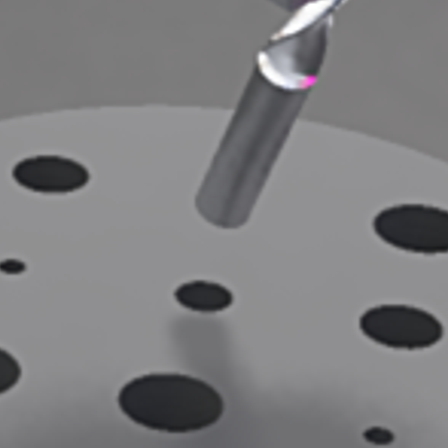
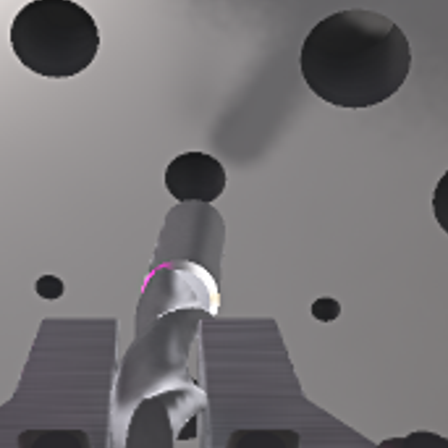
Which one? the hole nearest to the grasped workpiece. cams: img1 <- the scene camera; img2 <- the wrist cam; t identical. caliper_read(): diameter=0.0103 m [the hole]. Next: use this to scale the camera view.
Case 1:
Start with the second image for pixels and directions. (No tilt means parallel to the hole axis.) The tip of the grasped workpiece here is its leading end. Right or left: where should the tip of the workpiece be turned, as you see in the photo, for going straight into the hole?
left

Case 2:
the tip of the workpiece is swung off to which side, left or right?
right

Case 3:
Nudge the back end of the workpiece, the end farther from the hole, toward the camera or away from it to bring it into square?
Away from it

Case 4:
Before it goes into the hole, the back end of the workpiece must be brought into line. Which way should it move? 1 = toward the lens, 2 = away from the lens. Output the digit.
2

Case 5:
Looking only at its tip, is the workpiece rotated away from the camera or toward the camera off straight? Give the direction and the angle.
Away from the camera, 20°

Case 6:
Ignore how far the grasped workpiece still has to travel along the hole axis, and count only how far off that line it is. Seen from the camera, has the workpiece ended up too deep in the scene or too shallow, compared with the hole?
Too shallow

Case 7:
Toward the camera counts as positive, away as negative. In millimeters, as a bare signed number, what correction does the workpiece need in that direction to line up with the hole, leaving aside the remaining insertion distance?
-2

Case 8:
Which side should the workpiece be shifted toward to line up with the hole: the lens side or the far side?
the far side
